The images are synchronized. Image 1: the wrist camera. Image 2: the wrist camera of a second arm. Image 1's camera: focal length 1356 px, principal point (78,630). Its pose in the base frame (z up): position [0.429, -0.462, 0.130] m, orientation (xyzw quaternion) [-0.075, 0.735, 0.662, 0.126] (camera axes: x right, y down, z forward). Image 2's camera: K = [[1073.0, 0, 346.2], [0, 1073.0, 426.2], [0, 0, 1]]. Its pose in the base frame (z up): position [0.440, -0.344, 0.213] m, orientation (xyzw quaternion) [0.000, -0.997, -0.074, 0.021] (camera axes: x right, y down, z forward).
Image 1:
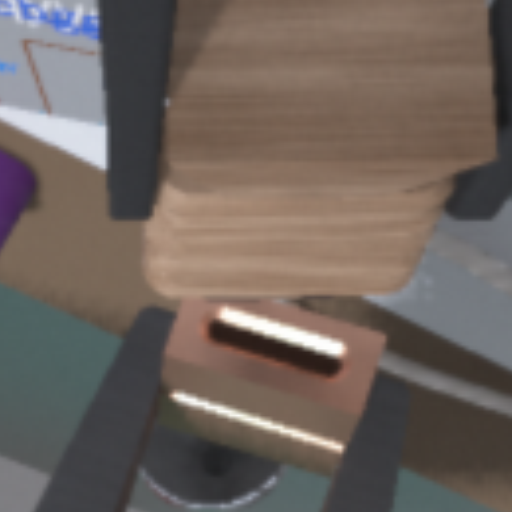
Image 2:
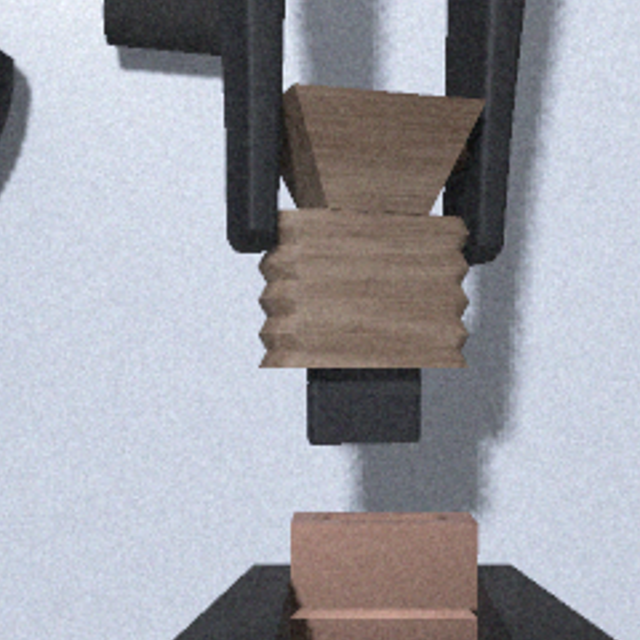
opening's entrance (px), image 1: (275,344)
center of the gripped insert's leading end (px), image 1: (268,290)
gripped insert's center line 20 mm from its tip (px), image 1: (291,194)
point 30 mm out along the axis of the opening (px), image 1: (311,212)
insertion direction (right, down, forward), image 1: [0.03, 0.20, 0.98]
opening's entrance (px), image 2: (382,517)
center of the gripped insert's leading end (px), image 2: (364,443)
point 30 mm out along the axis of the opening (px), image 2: (383,282)
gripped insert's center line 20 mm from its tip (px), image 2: (364,287)
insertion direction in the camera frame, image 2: [0.00, 1.00, 0.06]
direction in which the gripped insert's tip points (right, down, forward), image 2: [0.00, 1.00, 0.06]
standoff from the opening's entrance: 9.4 mm
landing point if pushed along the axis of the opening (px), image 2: (364,515)
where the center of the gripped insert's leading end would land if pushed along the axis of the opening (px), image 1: (259,326)
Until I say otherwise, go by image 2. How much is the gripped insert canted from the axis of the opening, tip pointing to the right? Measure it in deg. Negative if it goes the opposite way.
0
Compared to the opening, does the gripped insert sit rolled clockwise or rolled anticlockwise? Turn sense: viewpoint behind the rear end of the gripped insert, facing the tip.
anticlockwise
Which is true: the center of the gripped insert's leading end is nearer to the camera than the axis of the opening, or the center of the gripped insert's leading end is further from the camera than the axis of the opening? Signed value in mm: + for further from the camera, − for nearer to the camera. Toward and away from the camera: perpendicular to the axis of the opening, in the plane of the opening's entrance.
1.5
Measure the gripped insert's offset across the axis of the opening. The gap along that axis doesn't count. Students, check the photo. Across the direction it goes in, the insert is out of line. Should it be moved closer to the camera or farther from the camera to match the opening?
Closer
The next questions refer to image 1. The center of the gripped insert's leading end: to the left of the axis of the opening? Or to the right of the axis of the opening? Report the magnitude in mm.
2.2 mm left
